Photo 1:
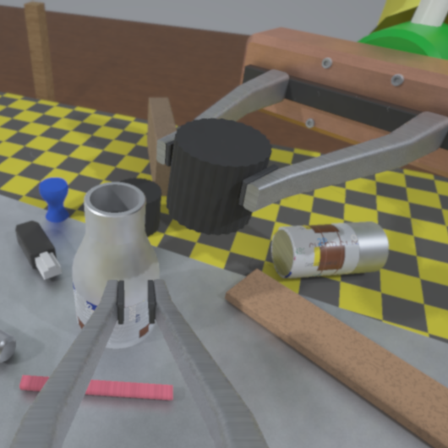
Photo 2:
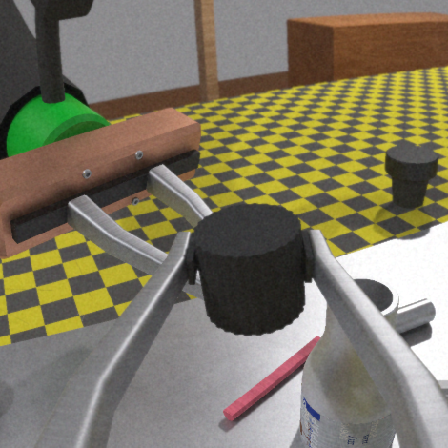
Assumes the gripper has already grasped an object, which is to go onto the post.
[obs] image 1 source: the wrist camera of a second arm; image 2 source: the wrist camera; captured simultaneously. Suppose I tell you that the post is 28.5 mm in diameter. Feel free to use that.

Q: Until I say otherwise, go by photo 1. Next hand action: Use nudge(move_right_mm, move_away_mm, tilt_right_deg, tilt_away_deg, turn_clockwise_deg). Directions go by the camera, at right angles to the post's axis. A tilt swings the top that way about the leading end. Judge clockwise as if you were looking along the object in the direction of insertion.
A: nudge(-40.4, 18.5, -2, 3, 0)
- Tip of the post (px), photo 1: [114, 198]
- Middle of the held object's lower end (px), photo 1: [208, 206]
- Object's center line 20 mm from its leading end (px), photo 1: [217, 164]
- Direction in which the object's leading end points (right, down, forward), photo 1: [-0.06, 0.73, 0.68]
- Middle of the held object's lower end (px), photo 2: [255, 303]
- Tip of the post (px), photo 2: [363, 295]
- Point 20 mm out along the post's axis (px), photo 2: [367, 251]
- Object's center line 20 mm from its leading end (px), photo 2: [249, 254]
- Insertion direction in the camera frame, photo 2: [0.04, 0.91, 0.41]
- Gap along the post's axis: 11.0 mm
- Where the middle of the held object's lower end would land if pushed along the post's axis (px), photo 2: [256, 327]
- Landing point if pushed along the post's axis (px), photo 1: [204, 228]
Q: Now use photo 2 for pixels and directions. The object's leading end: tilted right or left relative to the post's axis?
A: Right
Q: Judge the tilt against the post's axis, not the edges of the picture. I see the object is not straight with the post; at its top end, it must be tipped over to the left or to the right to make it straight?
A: It must be tipped to the right.
